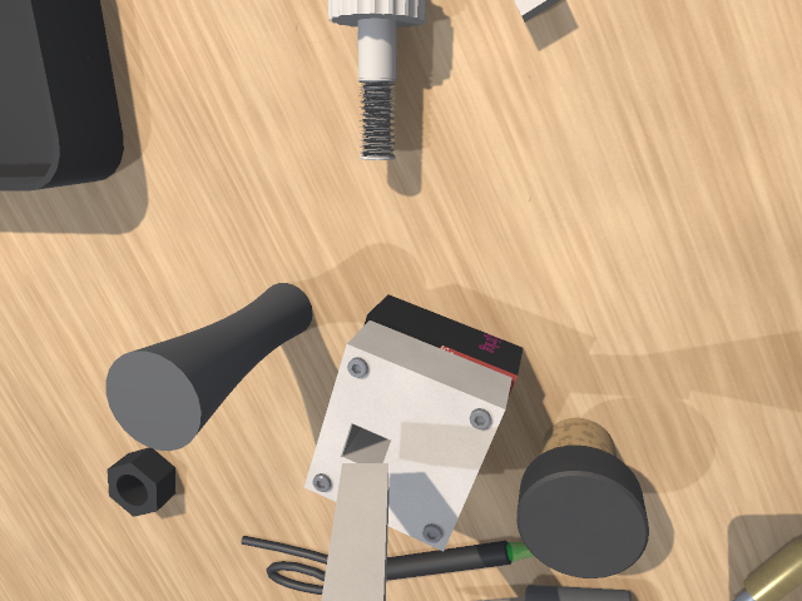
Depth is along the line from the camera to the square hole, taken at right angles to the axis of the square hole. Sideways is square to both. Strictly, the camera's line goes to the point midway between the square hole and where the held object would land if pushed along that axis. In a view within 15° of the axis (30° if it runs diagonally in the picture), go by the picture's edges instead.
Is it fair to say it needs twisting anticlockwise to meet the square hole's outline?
No

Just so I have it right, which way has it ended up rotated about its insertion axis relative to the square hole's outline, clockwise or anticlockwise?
Anticlockwise

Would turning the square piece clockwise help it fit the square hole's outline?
Yes.

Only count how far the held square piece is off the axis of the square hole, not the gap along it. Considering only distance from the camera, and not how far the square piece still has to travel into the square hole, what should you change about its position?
Move it farther from the camera

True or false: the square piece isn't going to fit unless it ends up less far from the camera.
False

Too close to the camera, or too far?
Too close.

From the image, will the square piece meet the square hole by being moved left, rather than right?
Yes

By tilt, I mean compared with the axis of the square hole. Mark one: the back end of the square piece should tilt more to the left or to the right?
left

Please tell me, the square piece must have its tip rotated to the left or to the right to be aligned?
To the right.
